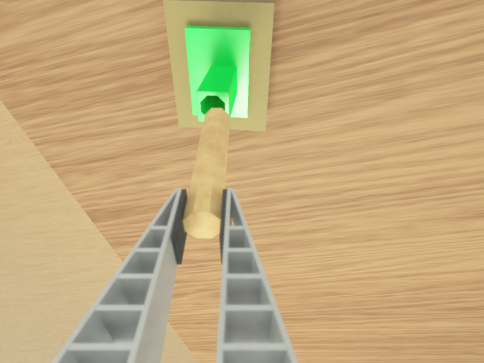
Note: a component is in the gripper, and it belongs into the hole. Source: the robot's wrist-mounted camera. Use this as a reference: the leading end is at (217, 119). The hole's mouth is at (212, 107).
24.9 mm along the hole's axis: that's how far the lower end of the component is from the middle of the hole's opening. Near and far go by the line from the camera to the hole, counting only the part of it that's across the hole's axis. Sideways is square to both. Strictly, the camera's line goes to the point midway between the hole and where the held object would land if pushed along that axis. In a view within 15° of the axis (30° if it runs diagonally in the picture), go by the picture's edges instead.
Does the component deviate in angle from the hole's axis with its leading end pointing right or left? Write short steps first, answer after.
Leading end at (217, 119)
50 mm back along its center line: (211, 162)
If it were straight, that would be at (203, 159)
The difference has a component of 8.7 px right
At about 1.82 px/mm, that's 8.7 / 1.82 = 4.8 mm
Its rear end leans asin(4.8 / 50) = 6° that way, so its leading end points left
=> left
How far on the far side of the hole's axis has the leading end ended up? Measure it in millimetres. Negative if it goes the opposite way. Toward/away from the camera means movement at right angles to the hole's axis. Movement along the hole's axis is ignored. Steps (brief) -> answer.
Leading end at (217, 119), hole at (212, 107)
Gap along the axis ≈ 24.9 mm
Pushed straight in, it lands at (222, 104)
Its miss has a component of 6.5 px closer to the camera
Scale that way ≈ 1.23 px/mm
Offset = 6.5 / 1.23 = 5.3 mm
=> -5.3
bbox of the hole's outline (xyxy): [200, 95, 225, 119]
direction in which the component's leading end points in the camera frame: [0.00, -0.63, 0.77]
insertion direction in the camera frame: [0.09, -0.61, 0.79]
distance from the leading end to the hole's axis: 7.8 mm
